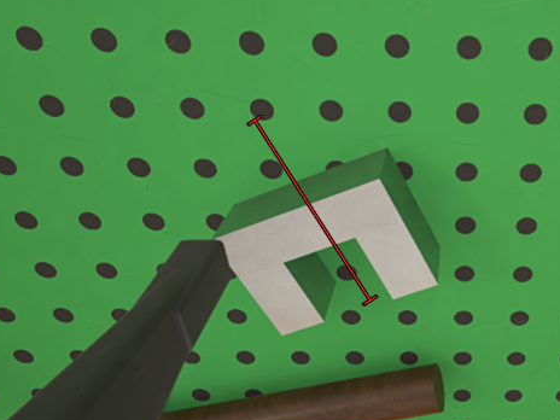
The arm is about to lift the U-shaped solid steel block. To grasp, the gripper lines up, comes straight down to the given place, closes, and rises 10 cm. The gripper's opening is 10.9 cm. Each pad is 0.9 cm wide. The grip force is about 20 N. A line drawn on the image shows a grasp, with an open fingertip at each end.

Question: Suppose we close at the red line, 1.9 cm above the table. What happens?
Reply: It's held firmly, and lifts cleanly.
